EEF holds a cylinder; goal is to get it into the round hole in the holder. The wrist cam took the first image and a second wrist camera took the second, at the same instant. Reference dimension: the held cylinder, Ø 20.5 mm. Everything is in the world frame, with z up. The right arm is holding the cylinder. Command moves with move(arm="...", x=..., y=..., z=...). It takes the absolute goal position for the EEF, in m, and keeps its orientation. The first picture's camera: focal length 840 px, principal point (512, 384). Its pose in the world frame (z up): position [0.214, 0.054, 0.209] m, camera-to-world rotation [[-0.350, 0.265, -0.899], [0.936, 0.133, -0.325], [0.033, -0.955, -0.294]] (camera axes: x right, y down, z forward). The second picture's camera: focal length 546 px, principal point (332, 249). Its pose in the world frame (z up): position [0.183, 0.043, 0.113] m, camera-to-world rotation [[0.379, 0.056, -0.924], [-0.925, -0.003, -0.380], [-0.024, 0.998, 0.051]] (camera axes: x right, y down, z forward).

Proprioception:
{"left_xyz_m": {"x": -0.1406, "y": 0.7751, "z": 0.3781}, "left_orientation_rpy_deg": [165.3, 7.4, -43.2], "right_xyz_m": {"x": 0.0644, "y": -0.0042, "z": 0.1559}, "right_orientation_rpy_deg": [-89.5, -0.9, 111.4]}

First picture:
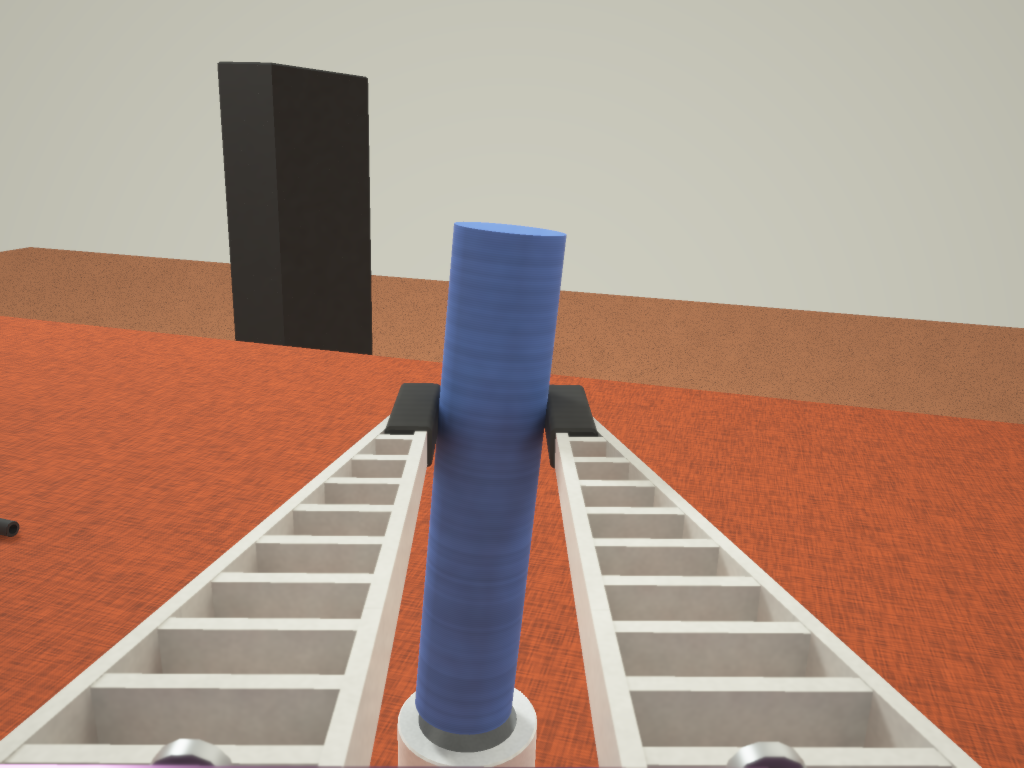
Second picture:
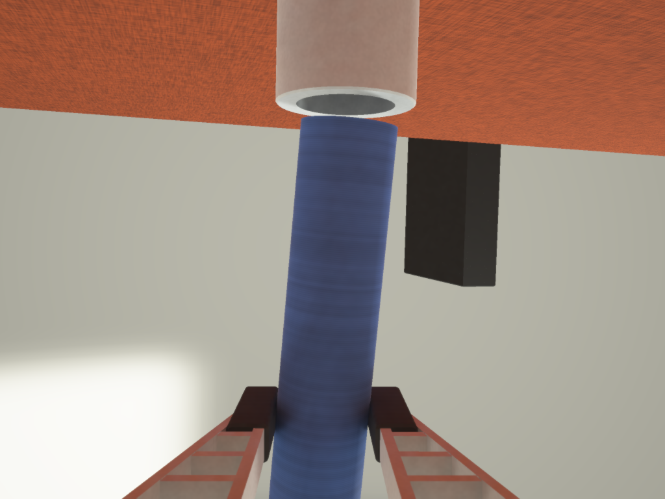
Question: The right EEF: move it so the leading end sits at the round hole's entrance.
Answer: move(arm="right", x=0.0639, y=-0.0034, z=0.1520)
